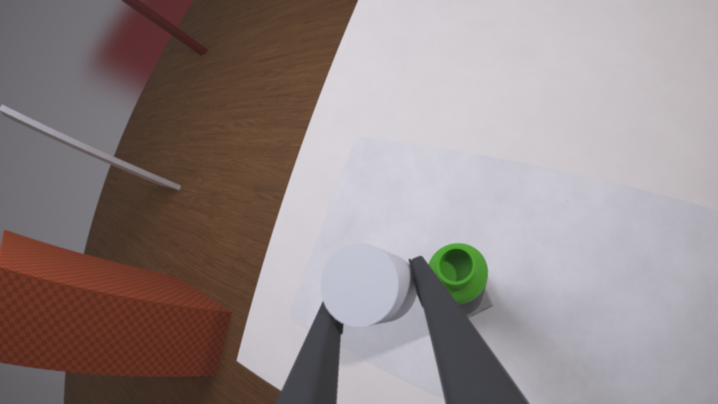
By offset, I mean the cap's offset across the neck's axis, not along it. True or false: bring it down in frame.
False

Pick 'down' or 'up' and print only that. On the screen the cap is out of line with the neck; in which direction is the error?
down

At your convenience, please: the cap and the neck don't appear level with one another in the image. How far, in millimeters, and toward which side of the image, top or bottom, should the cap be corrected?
Toward the top, 18 mm

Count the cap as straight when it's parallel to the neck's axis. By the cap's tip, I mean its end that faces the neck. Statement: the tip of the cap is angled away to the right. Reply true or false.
true

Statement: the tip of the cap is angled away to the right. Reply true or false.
true

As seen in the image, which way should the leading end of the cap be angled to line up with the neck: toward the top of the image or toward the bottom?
bottom

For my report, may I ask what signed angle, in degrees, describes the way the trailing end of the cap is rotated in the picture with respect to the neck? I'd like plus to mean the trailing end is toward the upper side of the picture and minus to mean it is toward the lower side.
-8°

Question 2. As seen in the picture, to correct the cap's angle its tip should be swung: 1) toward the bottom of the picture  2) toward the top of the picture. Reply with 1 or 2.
1

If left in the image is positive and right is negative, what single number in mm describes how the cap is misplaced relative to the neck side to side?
+30 mm
